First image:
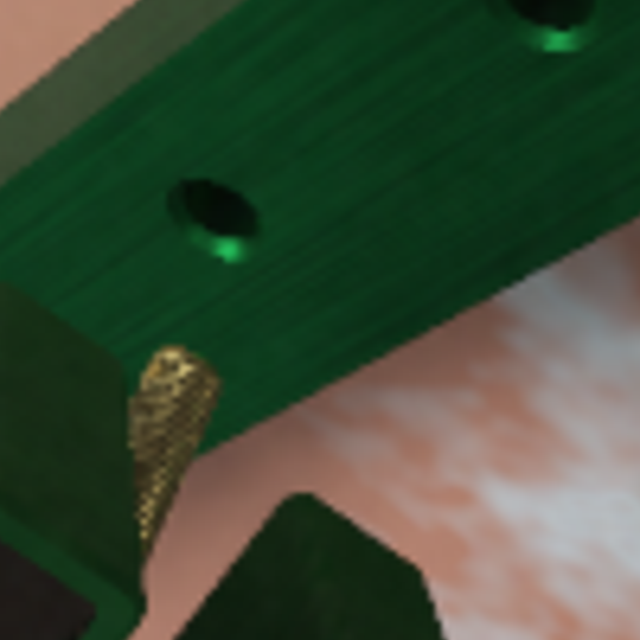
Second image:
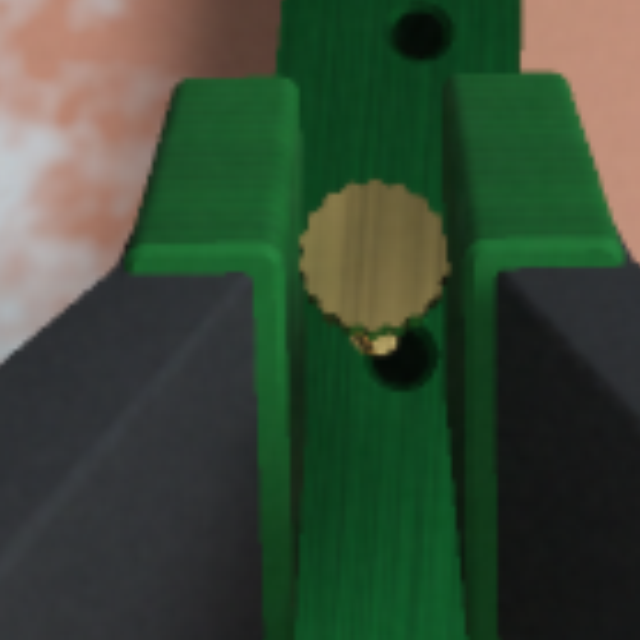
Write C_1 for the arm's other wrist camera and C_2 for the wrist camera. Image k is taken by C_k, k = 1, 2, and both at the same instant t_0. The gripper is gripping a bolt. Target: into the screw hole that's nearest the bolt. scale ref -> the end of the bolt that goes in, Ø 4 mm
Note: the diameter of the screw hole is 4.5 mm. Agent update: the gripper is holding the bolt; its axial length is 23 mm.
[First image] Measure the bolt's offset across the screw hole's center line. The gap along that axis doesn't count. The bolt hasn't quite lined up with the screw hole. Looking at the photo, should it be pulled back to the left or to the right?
It should be pulled back to the left.

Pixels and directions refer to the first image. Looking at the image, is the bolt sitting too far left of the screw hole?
No

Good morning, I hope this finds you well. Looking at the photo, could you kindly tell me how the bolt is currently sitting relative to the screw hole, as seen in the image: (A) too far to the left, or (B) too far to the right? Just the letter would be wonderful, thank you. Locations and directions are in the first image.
B

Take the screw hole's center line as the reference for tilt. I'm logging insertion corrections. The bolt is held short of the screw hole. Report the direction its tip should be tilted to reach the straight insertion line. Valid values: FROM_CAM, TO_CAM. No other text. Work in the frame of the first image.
TO_CAM

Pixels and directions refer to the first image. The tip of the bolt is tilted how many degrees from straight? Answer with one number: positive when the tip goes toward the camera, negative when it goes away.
-6.6°

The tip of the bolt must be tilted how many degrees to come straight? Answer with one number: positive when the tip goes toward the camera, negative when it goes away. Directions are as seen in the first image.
+6.6°

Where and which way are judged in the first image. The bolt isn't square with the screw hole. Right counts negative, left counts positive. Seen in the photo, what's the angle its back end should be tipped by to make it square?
5.2°

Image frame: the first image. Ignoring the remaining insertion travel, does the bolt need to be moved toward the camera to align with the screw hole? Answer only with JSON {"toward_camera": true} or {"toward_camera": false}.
{"toward_camera": false}
